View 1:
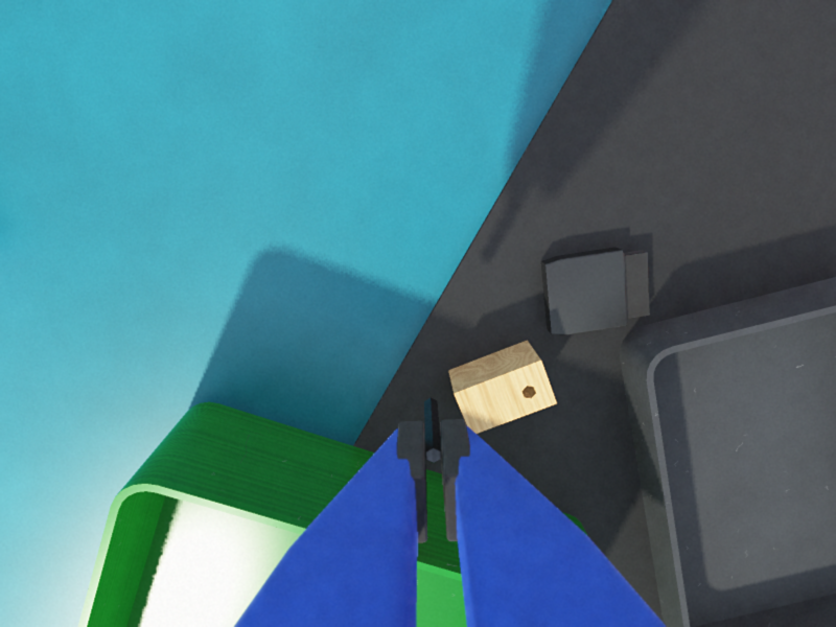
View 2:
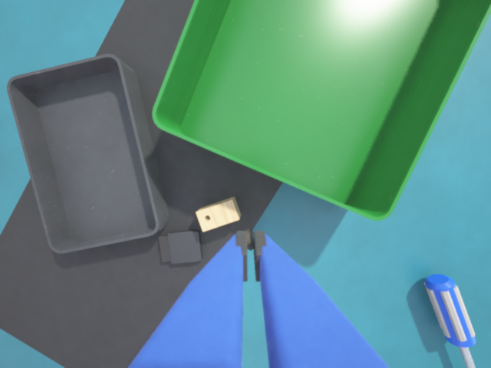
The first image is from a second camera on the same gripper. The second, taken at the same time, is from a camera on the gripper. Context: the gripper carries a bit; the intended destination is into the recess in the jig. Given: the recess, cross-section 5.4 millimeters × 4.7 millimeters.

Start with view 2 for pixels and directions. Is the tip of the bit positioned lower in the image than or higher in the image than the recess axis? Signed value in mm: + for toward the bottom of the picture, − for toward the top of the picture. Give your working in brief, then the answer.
Tip at [249, 230], recess at [207, 218]
Gap along the axis ≈ 17.5 mm
Pushed straight in, it lands at [250, 225]
Its miss has a component of 6.7 px toward the bottom of the picture
Scale that way ≈ 1.16 px/mm
Offset = 6.7 / 1.16 = 5.8 mm
So: 5.8

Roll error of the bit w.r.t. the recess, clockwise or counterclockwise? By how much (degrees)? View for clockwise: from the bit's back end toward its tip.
clockwise, 19°

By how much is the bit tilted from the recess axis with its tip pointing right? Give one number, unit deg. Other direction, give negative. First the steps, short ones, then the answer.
Tip at [249, 230]
30 mm back along its center line: [250, 245]
If it were straight, that would be at [248, 243]
The difference has a component of 1.6 px right
At about 1.56 px/mm, that's 1.6 / 1.56 = 1.0 mm
Its back end leans asin(1.0 / 30) = 2° that way, so its tip points left
So: -2

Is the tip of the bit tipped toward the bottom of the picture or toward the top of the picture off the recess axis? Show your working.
Tip at [249, 230]
30 mm back along its center line: [250, 245]
If it were straight, that would be at [248, 243]
The difference has a component of 1.4 px toward the bottom of the picture
At about 1.53 px/mm, that's 1.4 / 1.53 = 0.9 mm
Its back end leans asin(0.9 / 30) = 2° that way, so its tip points toward the top of the picture
So: up

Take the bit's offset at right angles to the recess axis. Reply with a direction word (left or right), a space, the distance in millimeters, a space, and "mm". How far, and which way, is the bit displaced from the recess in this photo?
right 36.0 mm

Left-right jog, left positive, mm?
36.0 mm
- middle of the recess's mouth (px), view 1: [529, 392]
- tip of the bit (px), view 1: [430, 404]
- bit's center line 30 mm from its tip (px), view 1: [433, 449]
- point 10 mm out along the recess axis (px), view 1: [535, 404]
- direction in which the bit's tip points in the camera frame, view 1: [0.00, -0.24, 0.97]
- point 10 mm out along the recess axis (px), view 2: [205, 220]
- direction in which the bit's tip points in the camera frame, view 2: [0.00, -0.10, 0.99]
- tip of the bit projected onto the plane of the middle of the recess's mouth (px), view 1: [428, 382]

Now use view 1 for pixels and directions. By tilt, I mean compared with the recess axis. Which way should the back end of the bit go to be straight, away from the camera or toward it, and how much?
Away from the camera, 2 degrees.
